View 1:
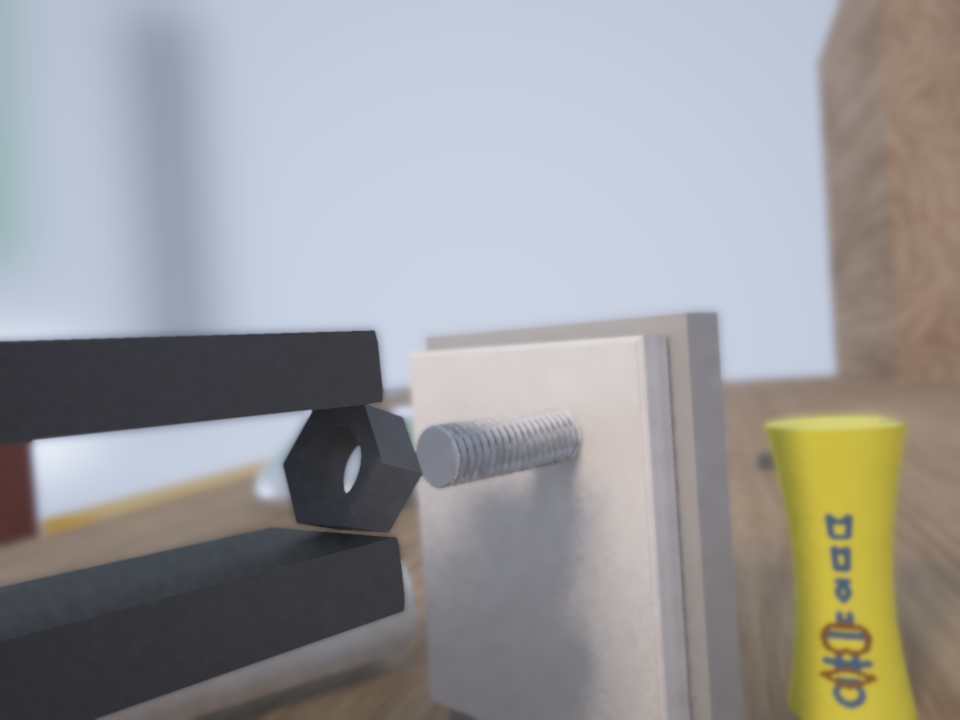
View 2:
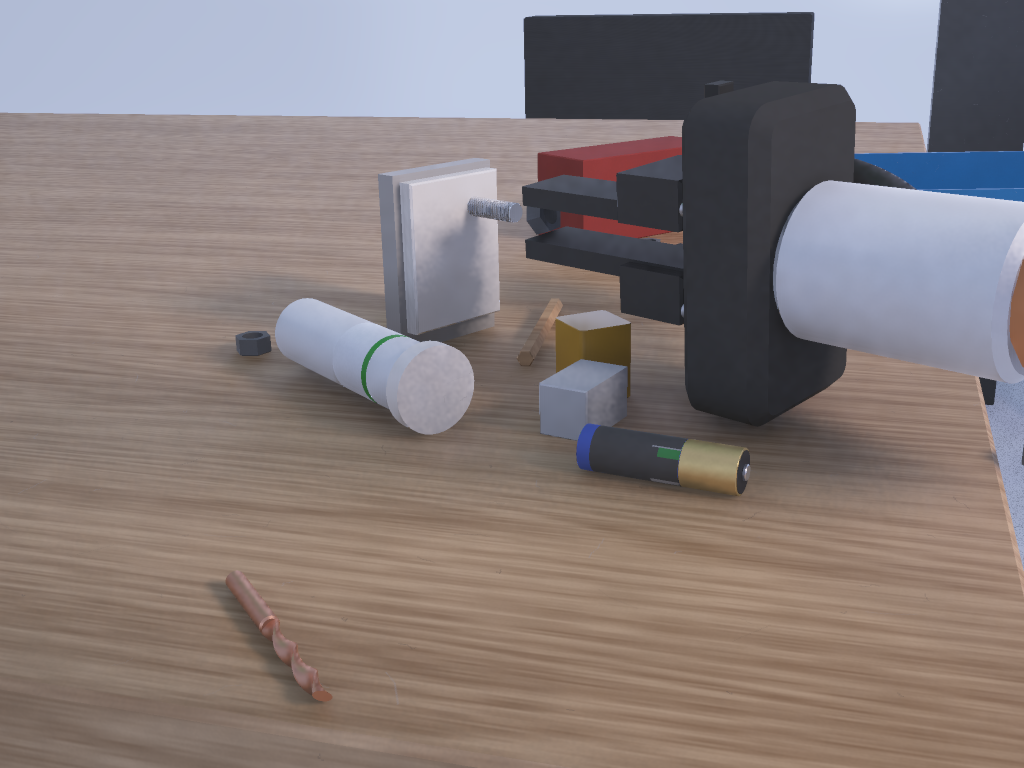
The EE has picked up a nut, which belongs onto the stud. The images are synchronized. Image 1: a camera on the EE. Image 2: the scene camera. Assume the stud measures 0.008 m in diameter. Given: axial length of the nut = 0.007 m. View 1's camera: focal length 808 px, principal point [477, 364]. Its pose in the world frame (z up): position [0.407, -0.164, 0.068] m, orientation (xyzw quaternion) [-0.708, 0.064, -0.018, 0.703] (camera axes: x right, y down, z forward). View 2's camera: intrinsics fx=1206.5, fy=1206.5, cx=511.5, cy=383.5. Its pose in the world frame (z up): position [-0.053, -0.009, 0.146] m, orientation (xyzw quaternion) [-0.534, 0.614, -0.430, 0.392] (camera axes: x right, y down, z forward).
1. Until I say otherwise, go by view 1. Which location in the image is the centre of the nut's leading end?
[372, 474]

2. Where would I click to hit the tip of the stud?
[435, 457]

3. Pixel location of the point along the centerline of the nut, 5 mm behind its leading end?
[341, 466]

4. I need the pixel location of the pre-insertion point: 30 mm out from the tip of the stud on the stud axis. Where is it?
[201, 499]

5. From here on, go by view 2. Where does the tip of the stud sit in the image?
[516, 212]

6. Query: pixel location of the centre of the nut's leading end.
[536, 217]

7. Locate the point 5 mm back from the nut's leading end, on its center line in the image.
[546, 214]

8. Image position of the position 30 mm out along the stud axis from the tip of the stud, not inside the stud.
[573, 222]

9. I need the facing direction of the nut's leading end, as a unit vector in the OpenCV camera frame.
[-0.77, 0.14, 0.62]

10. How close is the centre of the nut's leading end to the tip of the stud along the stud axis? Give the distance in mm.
10.2 mm

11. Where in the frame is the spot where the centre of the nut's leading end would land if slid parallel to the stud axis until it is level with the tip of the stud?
[517, 213]

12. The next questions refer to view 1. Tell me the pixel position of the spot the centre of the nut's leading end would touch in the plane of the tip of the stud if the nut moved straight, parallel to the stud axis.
[440, 461]

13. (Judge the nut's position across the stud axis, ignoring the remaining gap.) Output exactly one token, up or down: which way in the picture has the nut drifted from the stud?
down

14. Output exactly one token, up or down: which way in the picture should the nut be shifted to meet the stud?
up

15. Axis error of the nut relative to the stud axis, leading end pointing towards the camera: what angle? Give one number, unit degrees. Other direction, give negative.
-13

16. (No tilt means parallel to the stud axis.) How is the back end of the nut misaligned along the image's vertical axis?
Tilted up

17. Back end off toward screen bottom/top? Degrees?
Toward screen top, 17°

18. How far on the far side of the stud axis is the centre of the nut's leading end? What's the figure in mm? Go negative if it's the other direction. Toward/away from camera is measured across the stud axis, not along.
-0.7

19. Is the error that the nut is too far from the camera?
No
